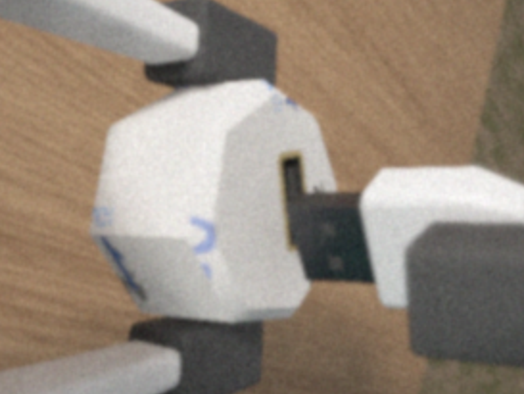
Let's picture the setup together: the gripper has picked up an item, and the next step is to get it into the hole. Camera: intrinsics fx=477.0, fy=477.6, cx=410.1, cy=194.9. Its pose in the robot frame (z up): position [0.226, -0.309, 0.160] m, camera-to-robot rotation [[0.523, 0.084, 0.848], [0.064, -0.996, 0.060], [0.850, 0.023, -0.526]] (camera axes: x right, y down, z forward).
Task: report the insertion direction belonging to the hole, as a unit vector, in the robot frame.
[-0.23, -0.04, -0.97]
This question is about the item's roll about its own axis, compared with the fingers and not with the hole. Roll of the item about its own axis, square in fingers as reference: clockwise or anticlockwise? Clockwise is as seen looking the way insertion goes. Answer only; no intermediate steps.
Anticlockwise
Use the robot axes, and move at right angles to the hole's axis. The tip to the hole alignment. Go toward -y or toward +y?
+y
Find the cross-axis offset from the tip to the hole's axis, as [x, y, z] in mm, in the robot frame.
[1.8, 5.2, -0.7]
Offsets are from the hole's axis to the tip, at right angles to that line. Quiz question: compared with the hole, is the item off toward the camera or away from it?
Toward it
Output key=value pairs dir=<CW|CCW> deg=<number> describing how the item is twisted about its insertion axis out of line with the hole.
dir=CCW deg=15.3
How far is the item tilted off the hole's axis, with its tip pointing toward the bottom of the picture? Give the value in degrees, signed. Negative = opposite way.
0.3
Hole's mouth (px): [295, 200]
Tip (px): [301, 236]
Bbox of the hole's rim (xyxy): [280, 154, 308, 247]
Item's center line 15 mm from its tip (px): [403, 239]
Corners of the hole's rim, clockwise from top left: [280, 158], [300, 154], [308, 237], [290, 247]
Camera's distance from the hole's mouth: 7.2 cm
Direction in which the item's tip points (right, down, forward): [-0.95, 0.00, 0.31]
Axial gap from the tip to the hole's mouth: 3 mm
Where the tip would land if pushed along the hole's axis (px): [286, 236]
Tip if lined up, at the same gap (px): [310, 200]
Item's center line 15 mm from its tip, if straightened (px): [403, 239]
